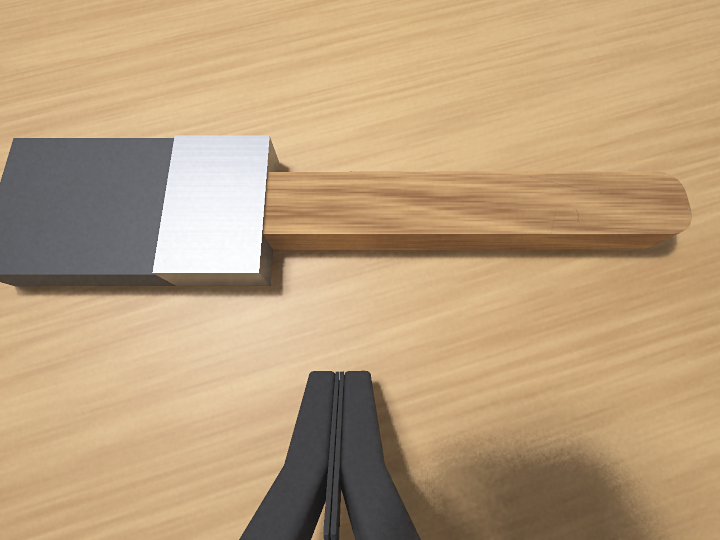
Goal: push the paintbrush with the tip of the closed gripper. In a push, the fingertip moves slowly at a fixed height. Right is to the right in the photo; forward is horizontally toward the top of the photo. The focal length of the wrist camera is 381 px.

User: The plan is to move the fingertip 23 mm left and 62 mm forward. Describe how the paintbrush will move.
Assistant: It slides along with almost no turn.

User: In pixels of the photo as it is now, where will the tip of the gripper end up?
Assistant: (262, 162)
